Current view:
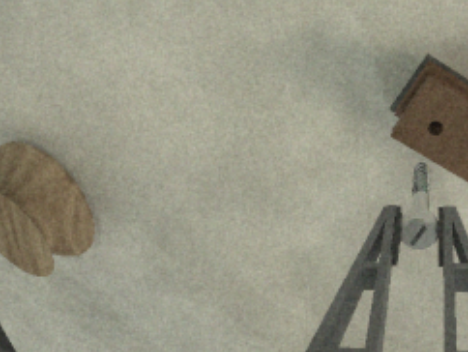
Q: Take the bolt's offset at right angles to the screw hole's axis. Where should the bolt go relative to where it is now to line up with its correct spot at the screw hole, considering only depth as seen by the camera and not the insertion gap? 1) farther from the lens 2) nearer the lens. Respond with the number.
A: 1
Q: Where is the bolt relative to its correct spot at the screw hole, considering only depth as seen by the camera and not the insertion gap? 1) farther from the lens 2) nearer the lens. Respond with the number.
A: 2
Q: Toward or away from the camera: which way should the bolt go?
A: Away from the camera
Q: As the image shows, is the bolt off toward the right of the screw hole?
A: No
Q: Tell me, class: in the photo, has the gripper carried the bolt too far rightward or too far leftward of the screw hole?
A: It has carried it too far leftward.
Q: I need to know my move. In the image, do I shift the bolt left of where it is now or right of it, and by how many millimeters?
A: Right of it, 4.0 mm
